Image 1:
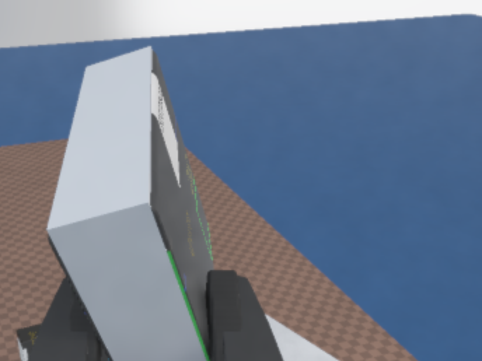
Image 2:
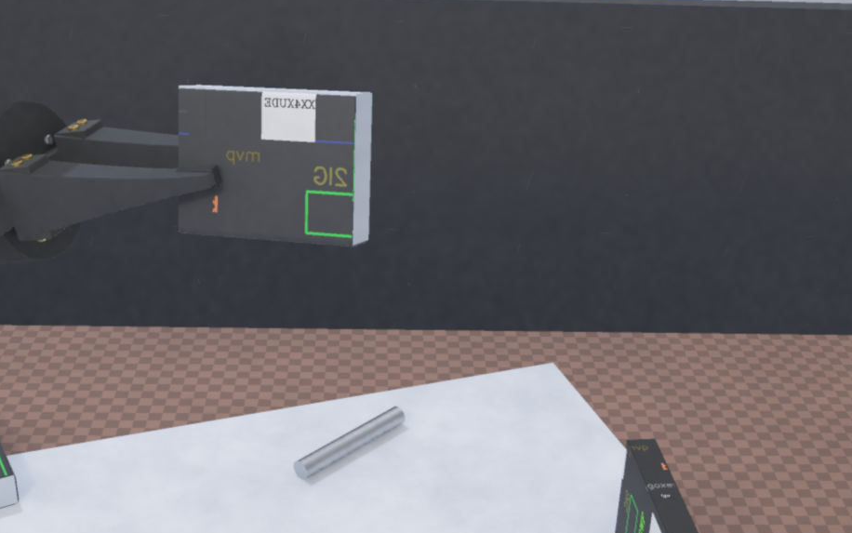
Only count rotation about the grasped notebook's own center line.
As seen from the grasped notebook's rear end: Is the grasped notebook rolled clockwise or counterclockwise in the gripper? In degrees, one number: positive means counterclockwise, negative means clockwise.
17
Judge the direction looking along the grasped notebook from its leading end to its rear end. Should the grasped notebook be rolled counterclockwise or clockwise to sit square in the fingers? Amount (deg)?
17° counterclockwise
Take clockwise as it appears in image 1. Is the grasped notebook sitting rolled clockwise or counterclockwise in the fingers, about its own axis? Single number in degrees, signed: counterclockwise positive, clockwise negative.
17
